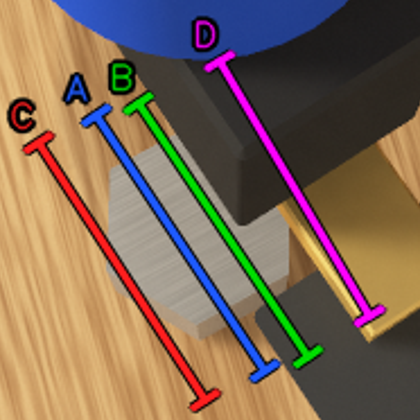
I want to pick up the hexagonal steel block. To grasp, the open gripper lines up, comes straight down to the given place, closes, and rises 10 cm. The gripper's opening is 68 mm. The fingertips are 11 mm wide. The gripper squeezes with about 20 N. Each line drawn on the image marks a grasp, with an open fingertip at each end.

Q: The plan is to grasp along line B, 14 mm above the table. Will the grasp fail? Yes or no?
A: No
